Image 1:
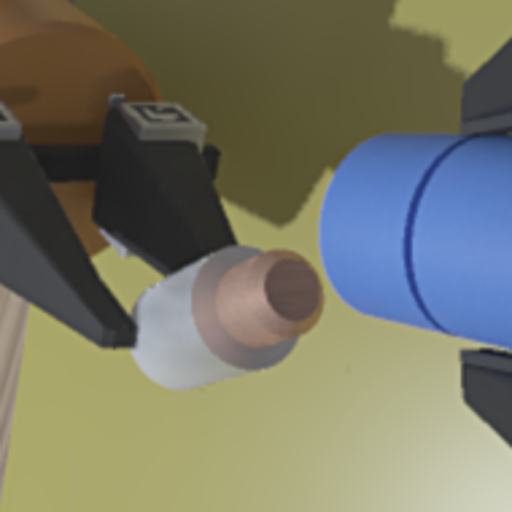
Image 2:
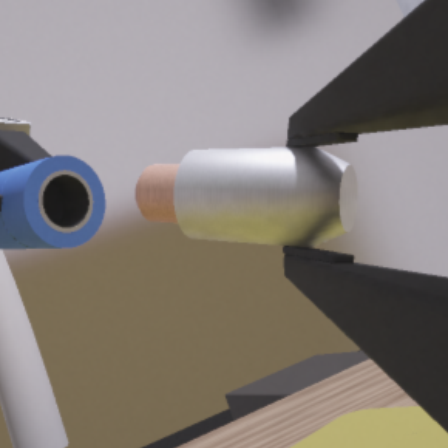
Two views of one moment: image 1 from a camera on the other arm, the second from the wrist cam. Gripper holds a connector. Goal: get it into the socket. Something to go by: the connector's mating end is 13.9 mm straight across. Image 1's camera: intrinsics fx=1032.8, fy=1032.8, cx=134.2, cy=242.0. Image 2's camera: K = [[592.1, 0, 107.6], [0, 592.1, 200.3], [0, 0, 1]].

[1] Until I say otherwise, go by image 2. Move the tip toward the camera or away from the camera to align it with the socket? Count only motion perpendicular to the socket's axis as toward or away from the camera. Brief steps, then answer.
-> Image 2: tip at (145, 193), socket at (66, 201)
Image 1: tip at (292, 289), socket at (391, 226)
Let g be the gap along the axis, d the offset away from image 2's camera, and s the offset downward in image 2
s ≈ 1.0 mm
In image 2 it looks 19.7 mm out along the axis: 0.49 g + 0.87 d - 0.01 s = 19.7
In image 1 it looks 13.2 mm out along the axis: 0.69 g + 0.01 d - 0.72 s = 13.2
Solving: g = 20.0 mm, d = 11.4 mm
Answer: Toward
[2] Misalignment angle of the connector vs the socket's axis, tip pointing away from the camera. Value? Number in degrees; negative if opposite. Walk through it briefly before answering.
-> Tip at (145, 193)
30 mm back along its center line: (261, 196)
If it were straight, that would be at (233, 180)
The difference has a component of 33.0 px away from the camera
At about 3.33 px/mm, that's 33.0 / 3.33 = 9.9 mm
Its back end leans asin(9.9 / 30) = 19° that way, so its tip points toward the camera
Answer: -19
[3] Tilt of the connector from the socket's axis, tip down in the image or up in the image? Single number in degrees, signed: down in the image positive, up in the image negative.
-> -8
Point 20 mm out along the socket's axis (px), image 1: (297, 214)
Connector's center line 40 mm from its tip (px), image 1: (181, 333)
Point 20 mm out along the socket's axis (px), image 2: (107, 194)
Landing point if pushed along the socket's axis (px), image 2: (102, 199)
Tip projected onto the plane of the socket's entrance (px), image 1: (384, 311)
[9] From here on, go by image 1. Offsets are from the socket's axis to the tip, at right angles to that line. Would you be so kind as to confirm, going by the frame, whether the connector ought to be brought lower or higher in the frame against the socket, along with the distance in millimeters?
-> Higher, 11.4 mm
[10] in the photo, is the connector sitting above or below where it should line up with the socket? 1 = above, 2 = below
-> 2
